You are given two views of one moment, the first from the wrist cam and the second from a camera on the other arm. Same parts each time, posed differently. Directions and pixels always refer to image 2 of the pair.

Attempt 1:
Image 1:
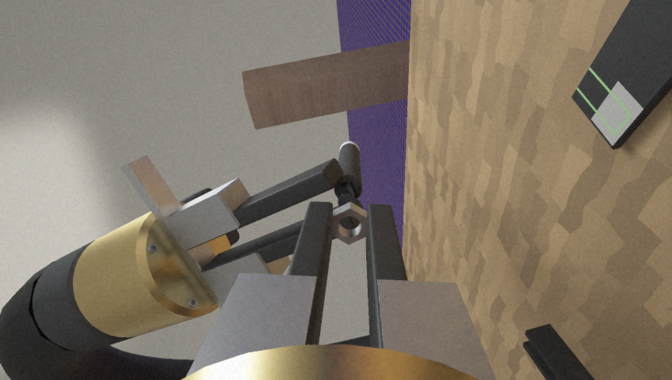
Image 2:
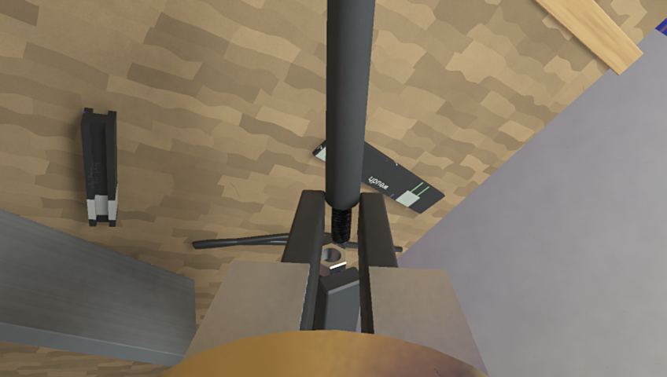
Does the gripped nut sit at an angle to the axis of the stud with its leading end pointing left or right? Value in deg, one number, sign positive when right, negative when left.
3

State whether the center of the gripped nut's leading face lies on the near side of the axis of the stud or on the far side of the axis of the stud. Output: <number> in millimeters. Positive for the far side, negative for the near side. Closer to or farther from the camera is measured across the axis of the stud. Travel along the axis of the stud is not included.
-1

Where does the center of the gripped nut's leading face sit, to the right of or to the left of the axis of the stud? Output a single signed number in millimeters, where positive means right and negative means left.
-4

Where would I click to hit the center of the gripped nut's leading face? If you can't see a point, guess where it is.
[331, 254]

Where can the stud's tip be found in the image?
[340, 237]

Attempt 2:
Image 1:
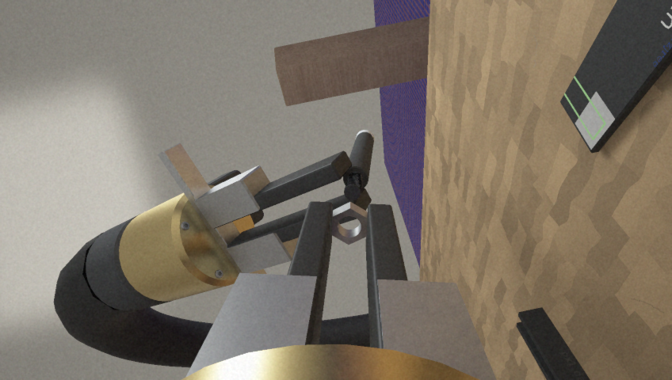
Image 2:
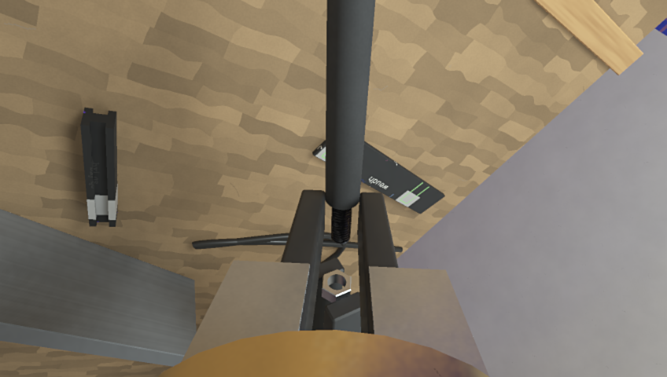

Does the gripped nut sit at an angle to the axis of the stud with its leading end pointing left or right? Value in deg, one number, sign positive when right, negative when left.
2

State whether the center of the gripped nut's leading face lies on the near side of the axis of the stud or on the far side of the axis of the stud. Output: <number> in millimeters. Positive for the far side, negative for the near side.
1

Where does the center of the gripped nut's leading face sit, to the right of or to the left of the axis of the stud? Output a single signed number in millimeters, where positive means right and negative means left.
-1

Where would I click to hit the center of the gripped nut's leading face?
[336, 282]

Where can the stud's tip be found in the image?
[340, 237]

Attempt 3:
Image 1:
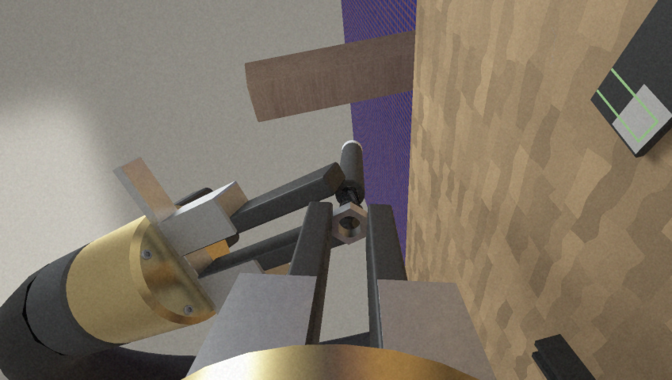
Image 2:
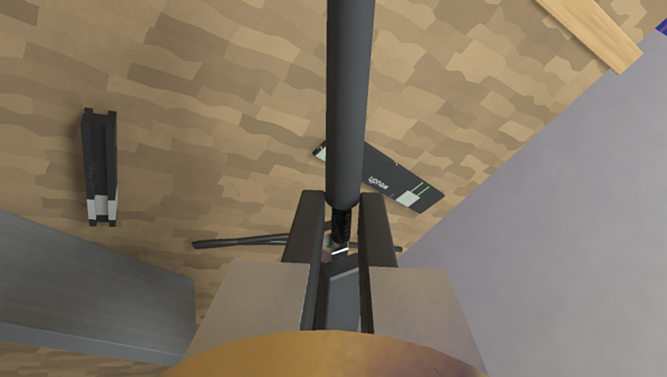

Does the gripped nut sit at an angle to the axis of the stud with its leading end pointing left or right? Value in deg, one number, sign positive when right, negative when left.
2

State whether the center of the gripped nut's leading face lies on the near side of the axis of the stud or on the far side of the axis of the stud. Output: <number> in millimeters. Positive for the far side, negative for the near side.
-1

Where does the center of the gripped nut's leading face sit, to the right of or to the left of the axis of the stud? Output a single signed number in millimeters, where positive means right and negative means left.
-3

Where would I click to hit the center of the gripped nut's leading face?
[332, 240]

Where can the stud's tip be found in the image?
[340, 237]

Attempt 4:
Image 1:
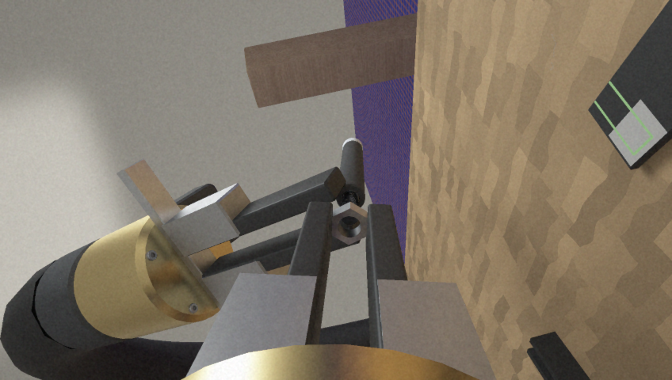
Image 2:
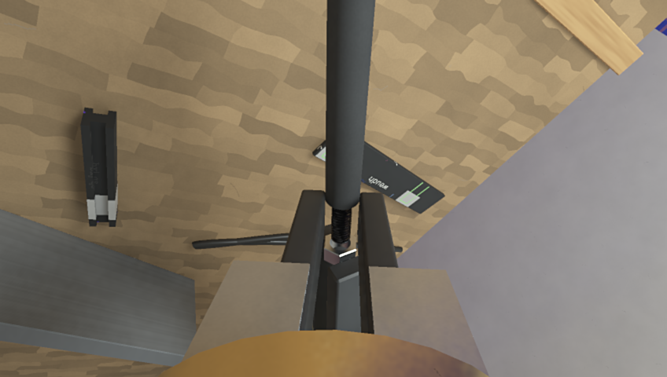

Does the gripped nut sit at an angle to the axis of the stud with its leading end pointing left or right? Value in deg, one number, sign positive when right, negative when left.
0

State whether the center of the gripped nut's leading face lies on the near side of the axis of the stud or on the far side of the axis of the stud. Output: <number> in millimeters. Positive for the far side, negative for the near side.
0

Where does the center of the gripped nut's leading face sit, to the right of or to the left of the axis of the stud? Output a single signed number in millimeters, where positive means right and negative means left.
0

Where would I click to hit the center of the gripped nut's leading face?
[340, 242]

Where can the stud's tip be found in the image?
[340, 237]
